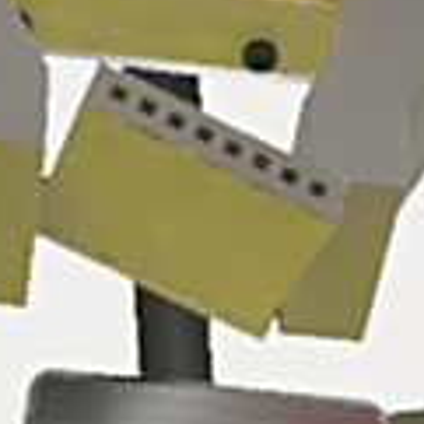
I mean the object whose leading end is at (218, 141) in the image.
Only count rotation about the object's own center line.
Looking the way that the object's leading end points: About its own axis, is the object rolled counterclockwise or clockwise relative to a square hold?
Counterclockwise

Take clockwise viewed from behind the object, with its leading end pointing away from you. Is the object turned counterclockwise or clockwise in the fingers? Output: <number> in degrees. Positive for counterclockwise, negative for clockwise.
18

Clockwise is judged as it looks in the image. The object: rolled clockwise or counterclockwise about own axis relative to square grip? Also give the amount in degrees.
Clockwise, 18 deg

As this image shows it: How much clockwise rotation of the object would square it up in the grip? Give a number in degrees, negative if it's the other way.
-18
